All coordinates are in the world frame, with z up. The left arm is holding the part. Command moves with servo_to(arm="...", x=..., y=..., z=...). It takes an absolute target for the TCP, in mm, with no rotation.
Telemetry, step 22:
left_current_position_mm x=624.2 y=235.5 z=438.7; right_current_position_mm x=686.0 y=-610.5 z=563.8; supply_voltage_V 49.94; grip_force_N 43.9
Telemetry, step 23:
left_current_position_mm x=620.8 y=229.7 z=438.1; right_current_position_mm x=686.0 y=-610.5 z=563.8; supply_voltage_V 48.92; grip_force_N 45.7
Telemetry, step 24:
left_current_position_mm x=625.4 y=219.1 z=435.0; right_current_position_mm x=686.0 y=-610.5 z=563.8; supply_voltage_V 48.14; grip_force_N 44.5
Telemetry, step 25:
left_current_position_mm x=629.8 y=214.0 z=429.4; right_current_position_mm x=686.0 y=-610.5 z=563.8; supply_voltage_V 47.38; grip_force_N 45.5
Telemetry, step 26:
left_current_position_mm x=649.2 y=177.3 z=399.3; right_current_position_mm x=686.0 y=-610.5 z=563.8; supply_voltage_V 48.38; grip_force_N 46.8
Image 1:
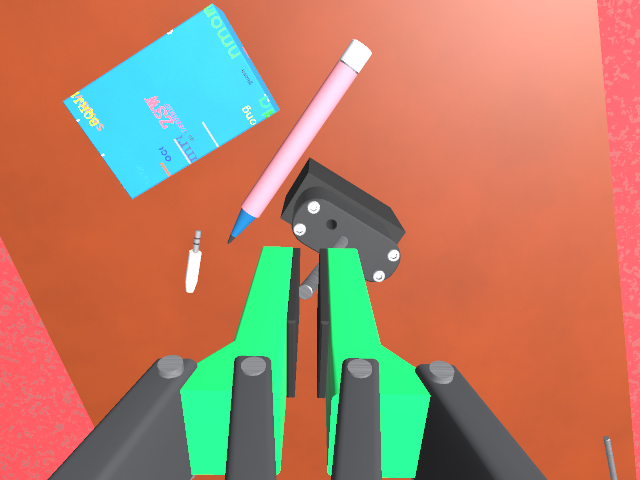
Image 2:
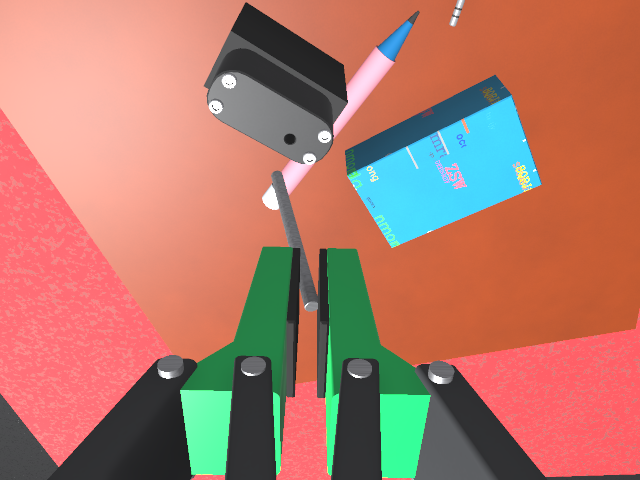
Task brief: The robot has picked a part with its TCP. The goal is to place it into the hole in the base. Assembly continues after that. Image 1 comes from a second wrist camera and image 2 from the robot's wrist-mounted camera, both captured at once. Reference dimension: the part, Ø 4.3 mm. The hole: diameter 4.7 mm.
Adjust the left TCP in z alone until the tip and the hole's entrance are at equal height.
servo_to(arm="left", x=649.2, y=177.3, z=372.1)
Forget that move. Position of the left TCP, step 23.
x=620.8 y=229.7 z=438.1
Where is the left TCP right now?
x=649.2 y=177.3 z=399.3
